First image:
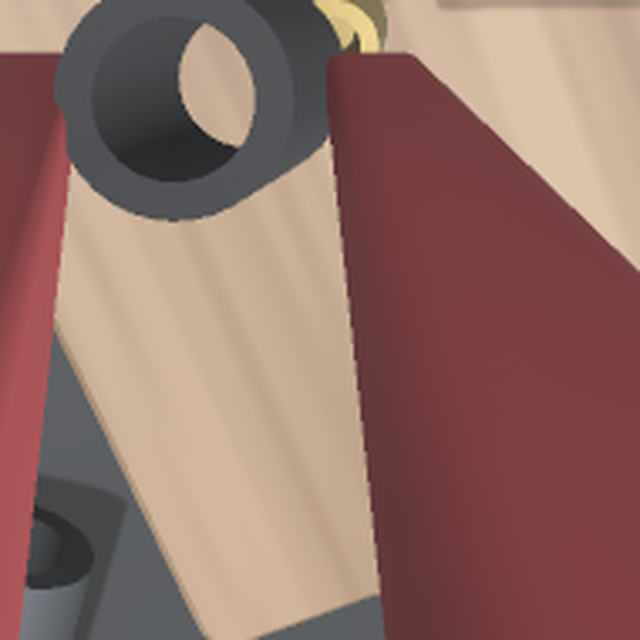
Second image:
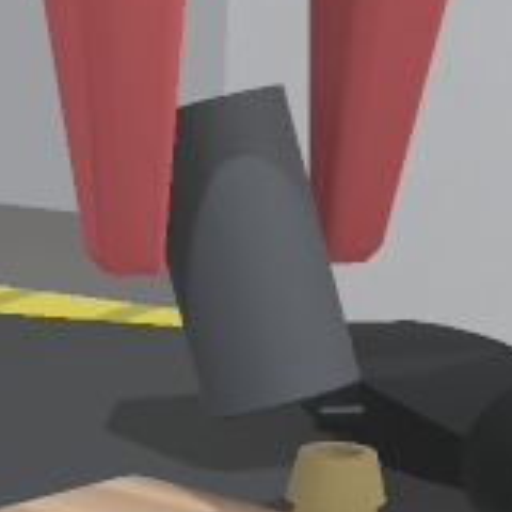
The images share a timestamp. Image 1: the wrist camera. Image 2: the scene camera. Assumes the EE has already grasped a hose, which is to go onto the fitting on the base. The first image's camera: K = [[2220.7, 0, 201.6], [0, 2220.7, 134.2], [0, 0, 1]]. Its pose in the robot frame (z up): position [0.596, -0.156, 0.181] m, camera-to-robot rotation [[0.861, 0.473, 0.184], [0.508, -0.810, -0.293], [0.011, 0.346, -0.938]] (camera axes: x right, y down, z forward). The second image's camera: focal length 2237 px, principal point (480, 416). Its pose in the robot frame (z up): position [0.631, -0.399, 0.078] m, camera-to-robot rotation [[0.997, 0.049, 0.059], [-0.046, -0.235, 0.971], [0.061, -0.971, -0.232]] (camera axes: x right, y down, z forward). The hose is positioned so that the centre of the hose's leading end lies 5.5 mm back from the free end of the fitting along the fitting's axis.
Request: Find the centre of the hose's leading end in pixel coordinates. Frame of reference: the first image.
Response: (246, 78)
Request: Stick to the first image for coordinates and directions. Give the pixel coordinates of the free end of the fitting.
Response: (328, 47)
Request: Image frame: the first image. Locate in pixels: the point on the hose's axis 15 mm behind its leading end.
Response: (210, 88)
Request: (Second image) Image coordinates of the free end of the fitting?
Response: (337, 451)
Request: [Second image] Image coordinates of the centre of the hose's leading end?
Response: (284, 400)
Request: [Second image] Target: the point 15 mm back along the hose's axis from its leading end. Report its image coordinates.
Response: (242, 242)
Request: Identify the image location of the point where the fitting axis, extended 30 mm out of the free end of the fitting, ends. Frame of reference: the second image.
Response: (353, 134)
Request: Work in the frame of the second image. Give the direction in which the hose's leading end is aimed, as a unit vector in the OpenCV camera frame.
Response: [0.25, 0.96, 0.10]
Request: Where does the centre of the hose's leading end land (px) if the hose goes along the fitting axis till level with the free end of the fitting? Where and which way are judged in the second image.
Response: (282, 458)
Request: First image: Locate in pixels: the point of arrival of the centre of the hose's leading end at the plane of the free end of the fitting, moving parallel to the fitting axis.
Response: (244, 54)
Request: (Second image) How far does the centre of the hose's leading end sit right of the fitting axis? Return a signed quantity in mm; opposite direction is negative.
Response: -5.1
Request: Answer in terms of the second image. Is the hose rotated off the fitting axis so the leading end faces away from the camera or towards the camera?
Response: towards
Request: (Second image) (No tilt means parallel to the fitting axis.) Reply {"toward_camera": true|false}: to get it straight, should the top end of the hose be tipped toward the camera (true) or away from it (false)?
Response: {"toward_camera": true}
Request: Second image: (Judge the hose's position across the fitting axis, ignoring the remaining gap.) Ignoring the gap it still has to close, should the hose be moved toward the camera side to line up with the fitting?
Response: No
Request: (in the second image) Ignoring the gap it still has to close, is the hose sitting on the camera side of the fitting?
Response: Yes
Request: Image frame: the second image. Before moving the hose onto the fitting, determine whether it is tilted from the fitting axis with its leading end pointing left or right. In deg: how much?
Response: 17° right
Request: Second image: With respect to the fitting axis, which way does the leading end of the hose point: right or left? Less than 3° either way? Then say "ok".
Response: right
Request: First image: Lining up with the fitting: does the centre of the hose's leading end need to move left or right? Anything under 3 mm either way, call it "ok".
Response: right
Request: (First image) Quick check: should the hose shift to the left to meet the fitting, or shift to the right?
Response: It should shift to the right.
